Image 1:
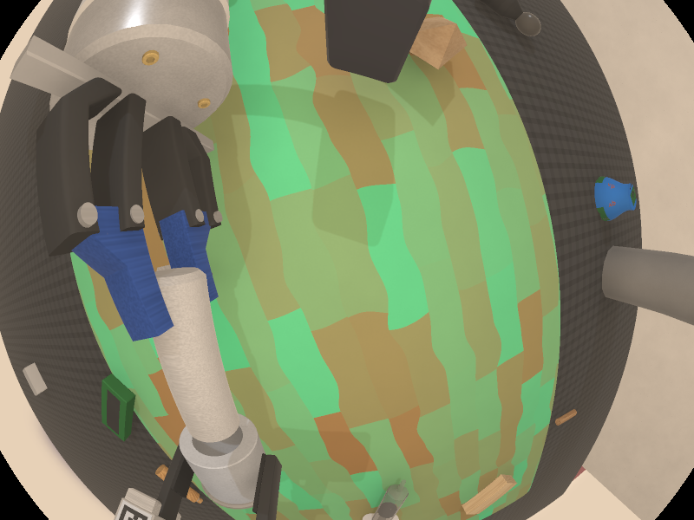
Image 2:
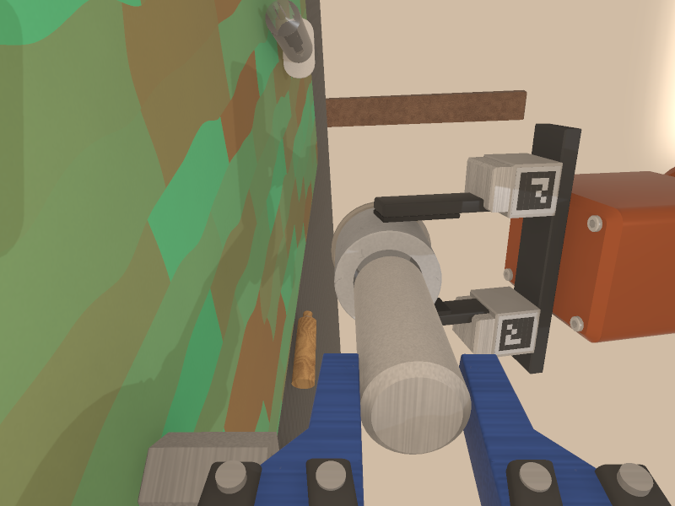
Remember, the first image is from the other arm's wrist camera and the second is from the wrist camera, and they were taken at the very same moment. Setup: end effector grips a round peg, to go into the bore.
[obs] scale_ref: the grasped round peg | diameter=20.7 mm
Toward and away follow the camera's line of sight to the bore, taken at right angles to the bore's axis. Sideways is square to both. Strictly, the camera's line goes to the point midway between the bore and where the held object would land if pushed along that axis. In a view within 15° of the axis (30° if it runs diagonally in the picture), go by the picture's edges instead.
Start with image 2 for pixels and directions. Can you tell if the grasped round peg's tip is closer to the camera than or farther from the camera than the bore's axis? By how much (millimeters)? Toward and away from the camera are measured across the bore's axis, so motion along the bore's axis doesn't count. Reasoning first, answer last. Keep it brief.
Image 2: leading end at (388, 287), bore at (388, 282)
Image 1: leading end at (214, 426), bore at (216, 436)
Let g be the gap along the axis, d the offset away from image 2's camera, and s the offset to the right in image 2
s ≈ 0.0 mm
In image 2 it looks 1.4 mm out along the axis: 0.41 g + 0.91 d = 1.4
In image 1 it looks 3.8 mm out along the axis: 0.73 g + 0.3 d - 0.62 s = 3.8
Solving: g = 5.6 mm, d = -1.0 mm
Answer: 1.0 mm closer
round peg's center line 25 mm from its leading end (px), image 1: (194, 372)
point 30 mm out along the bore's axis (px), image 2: (398, 330)
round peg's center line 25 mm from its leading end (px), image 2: (397, 328)
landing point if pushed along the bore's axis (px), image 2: (387, 279)
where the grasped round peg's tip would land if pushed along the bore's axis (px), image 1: (219, 436)
